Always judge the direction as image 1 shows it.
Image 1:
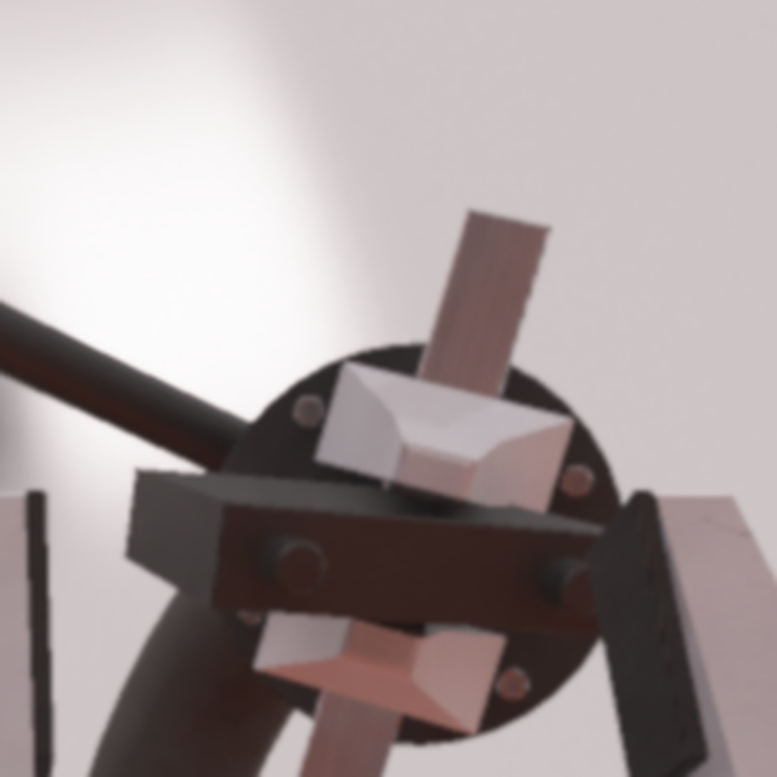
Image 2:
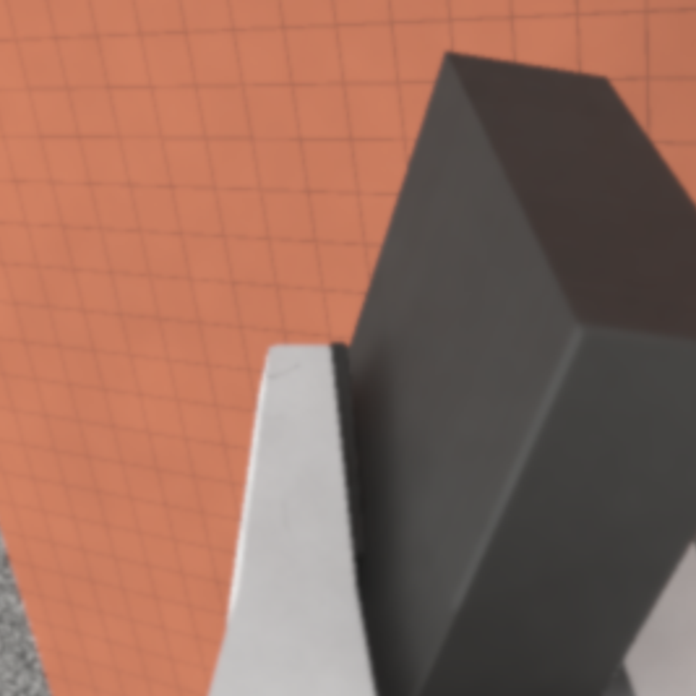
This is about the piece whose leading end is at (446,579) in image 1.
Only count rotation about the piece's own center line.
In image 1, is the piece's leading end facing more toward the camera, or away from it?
toward
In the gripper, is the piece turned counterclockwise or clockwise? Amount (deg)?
9° counterclockwise
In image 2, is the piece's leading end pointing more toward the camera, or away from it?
away
